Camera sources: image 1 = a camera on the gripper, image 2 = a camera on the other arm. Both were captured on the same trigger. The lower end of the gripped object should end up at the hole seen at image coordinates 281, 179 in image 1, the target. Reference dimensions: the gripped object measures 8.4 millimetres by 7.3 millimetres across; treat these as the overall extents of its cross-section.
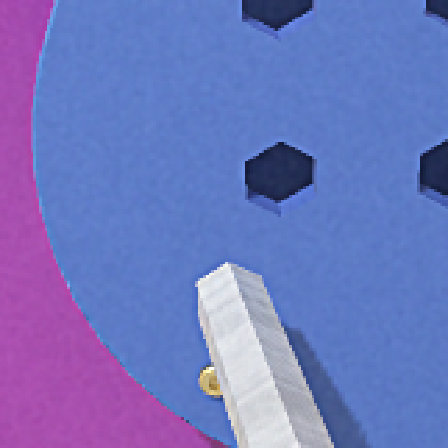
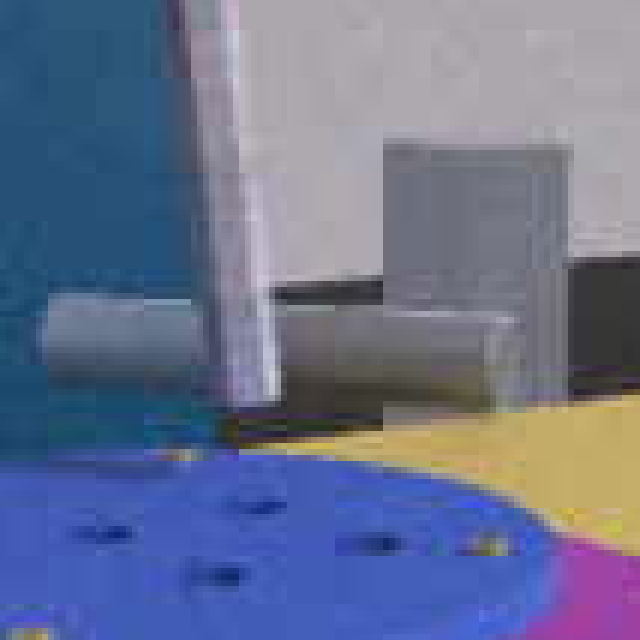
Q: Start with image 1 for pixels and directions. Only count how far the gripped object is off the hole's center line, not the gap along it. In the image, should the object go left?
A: No
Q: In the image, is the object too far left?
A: Yes
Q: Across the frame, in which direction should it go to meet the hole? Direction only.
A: right
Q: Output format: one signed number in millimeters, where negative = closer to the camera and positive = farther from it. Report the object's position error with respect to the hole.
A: 8.5
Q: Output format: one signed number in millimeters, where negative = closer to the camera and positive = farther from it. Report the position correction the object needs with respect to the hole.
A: -8.5
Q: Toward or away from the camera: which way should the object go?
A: Toward the camera
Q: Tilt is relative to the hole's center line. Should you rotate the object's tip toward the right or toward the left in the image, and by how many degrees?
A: Toward the right, 7°
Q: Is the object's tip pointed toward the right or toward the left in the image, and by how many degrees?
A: Toward the left, 7°
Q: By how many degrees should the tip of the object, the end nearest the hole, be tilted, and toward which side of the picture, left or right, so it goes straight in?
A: 7° to the right
